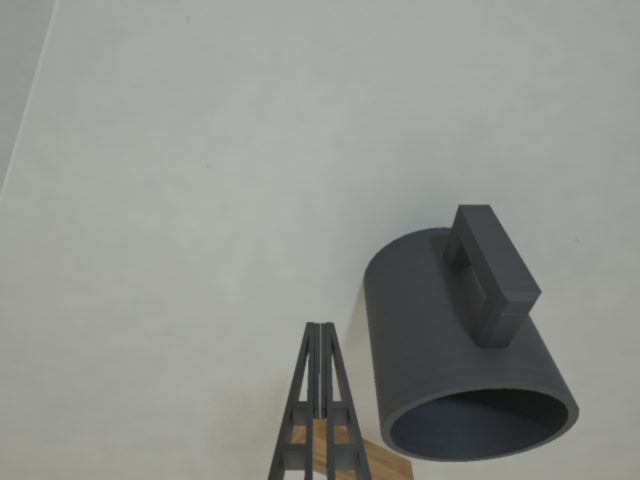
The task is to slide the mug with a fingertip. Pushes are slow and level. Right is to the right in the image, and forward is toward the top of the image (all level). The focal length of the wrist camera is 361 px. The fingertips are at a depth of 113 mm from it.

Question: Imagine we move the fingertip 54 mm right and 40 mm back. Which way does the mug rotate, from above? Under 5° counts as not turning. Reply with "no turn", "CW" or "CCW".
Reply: no turn

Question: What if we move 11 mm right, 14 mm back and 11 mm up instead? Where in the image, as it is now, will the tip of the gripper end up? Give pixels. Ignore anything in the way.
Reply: [356, 384]

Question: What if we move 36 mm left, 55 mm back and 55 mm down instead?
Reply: [251, 301]

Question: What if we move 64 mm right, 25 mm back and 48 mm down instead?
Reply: [461, 272]

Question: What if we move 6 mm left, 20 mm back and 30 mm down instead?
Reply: [306, 296]

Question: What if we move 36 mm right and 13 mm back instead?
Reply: [429, 351]

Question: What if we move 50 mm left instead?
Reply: [159, 327]

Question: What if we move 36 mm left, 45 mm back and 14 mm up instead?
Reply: [220, 434]

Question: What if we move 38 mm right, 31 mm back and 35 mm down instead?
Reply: [406, 303]
